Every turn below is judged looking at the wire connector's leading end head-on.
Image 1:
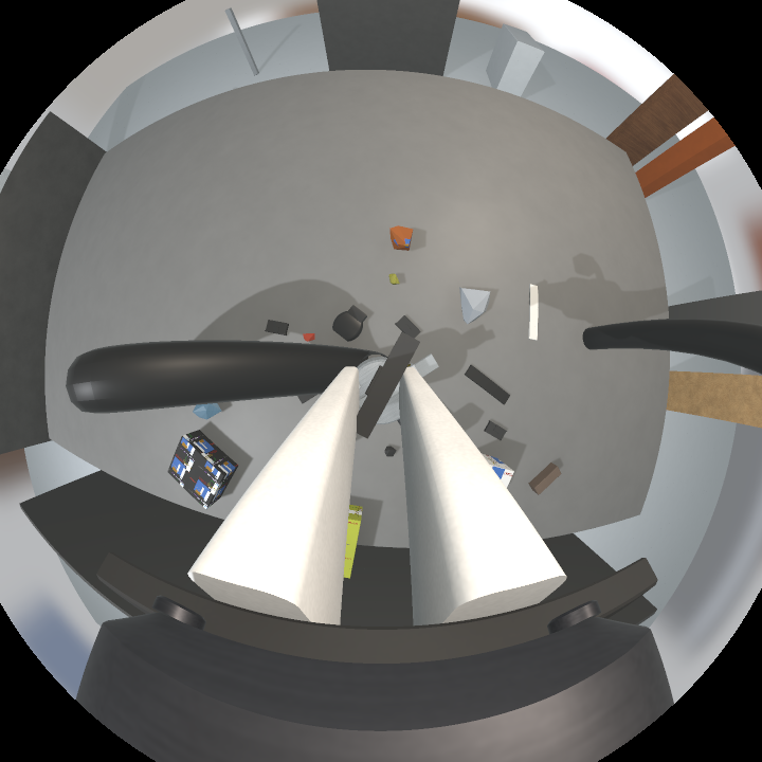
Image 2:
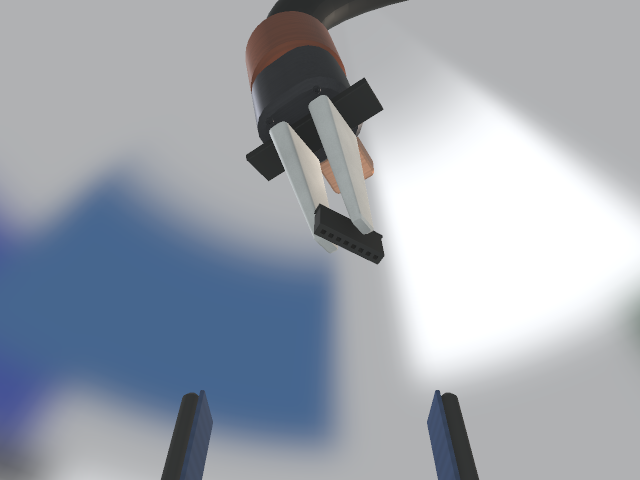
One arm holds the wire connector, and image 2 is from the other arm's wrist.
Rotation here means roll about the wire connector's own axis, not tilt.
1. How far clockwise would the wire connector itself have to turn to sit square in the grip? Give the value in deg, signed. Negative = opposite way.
28

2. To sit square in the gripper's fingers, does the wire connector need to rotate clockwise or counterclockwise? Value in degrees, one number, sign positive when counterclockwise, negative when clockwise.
-28
